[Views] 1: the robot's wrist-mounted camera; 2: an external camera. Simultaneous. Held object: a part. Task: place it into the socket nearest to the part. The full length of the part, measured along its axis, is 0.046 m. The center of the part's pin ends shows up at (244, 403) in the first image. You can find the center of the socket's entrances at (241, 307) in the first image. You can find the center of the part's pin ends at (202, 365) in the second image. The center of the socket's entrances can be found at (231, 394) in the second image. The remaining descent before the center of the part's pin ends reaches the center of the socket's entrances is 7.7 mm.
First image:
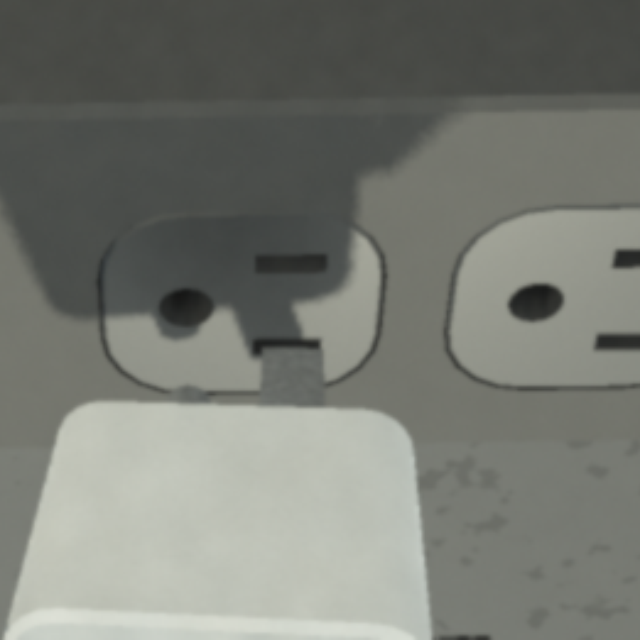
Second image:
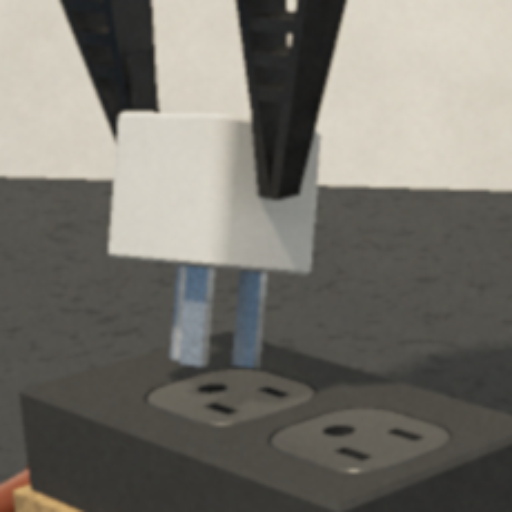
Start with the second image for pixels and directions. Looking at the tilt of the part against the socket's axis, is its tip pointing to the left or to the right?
left
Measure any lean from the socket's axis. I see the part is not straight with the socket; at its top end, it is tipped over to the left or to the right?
It is tipped to the right.
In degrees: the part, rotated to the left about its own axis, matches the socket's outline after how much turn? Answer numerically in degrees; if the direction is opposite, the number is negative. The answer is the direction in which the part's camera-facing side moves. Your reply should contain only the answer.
2
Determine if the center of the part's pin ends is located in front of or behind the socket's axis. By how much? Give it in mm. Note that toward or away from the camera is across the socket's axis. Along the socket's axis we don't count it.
in front, 3.7 mm
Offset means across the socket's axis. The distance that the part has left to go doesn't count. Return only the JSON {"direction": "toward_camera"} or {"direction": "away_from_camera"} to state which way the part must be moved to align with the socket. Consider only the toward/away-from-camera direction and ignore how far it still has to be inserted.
{"direction": "away_from_camera"}
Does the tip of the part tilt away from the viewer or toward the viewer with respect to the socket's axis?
toward
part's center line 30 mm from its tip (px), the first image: (229, 609)
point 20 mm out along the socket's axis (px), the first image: (252, 462)
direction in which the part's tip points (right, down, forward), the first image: [0.11, -0.32, 0.94]
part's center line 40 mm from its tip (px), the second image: (218, 156)
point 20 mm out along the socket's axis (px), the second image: (223, 296)
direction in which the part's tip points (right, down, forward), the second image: [-0.09, 0.99, 0.05]
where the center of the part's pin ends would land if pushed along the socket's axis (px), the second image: (205, 403)
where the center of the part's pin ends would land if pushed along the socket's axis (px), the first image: (240, 347)
